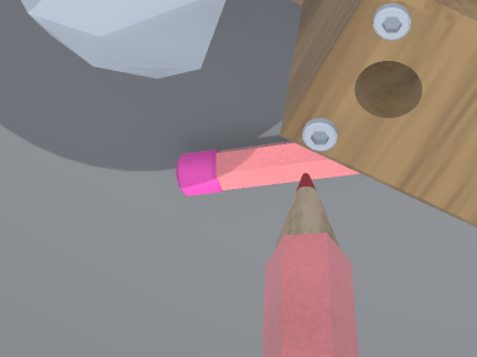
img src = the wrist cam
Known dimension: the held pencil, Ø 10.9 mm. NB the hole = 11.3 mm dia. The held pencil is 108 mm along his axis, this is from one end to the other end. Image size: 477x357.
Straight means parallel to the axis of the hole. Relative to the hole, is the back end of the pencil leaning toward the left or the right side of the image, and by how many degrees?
Toward the right side, 4.9 degrees
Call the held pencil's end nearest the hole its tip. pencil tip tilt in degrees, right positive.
-4.9
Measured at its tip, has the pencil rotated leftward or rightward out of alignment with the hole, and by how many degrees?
Leftward, 4.9°
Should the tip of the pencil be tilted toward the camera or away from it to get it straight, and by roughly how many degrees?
Toward the camera, 3.4°
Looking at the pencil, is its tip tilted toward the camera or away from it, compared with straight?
away
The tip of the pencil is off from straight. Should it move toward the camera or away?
toward
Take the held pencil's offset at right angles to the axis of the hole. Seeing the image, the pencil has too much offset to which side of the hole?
The left
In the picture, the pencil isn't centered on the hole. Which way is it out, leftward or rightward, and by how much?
Leftward, 11.7 mm
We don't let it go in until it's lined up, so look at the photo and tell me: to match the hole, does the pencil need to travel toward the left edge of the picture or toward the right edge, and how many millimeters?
Toward the right edge, 11.7 mm
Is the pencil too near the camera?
Yes
